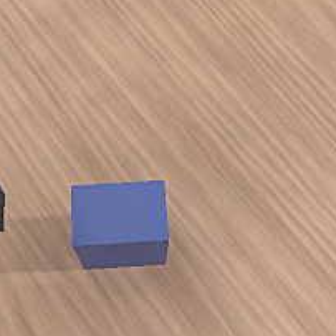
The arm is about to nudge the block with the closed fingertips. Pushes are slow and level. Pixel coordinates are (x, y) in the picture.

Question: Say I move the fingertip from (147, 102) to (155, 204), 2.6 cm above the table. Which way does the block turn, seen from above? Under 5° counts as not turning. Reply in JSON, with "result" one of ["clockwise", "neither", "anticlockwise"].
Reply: {"result": "clockwise"}
